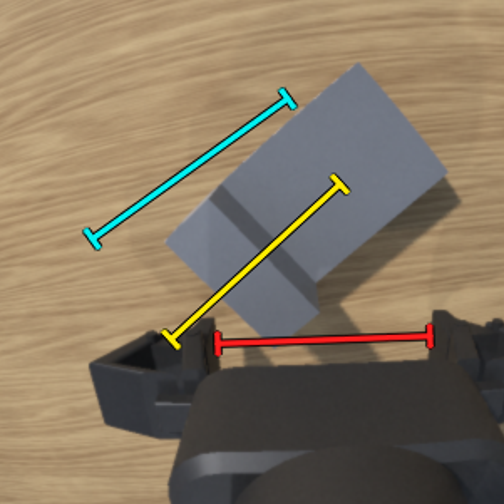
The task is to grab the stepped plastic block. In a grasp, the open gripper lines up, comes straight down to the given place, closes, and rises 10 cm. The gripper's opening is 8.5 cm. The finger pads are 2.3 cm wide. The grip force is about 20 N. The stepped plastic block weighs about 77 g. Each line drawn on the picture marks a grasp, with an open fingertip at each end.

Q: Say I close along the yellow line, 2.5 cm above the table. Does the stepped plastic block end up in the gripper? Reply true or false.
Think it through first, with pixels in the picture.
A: Open fingertips: [171, 339] and [339, 184]
Way in: clear.
The fingers overlap it by 1.5 cm from their tips.
Width at the pads: 2.0 cm
Once gripped, the pads press on it head-on.
Weight: about 77 g
Center of mass: [292, 214], 2.2 cm horizontally from the middle of where it's gripped
The pads can hold that.
Answer: true
